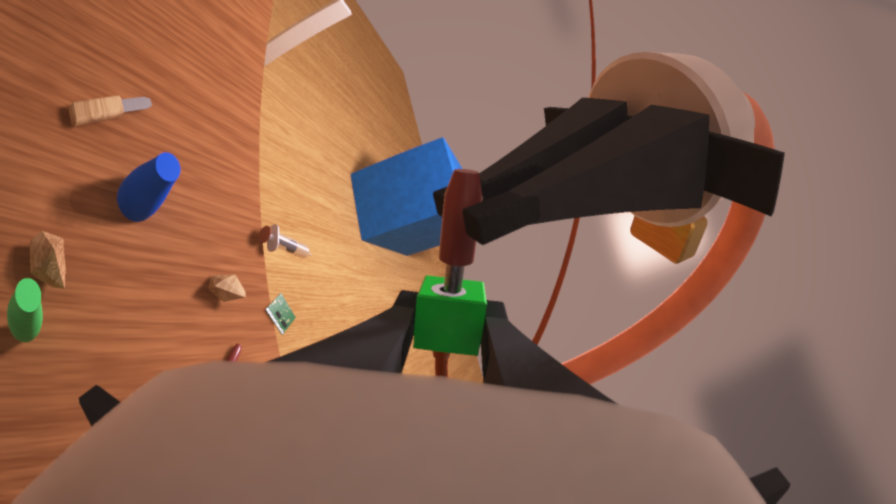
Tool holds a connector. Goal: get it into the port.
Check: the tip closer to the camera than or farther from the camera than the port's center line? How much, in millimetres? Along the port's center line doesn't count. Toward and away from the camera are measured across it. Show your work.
Tip at [452, 291], port at [448, 289]
Gap along the axis ≈ 1.0 mm
Pushed straight in, it lands at [452, 294]
Its miss has a component of 3.8 px closer to the camera
Scale that way ≈ 1.15 px/mm
Offset = 3.8 / 1.15 = 3.3 mm
=> 3.3 mm closer

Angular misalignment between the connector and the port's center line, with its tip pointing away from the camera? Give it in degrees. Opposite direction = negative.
+8
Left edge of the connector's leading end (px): [446, 290]
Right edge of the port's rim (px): [458, 290]
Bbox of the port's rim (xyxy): [439, 286, 457, 293]
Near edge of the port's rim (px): [448, 293]
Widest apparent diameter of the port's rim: 19 px
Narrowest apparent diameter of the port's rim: 7 px
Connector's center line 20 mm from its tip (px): [459, 229]
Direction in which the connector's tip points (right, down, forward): [-0.10, 0.92, 0.37]
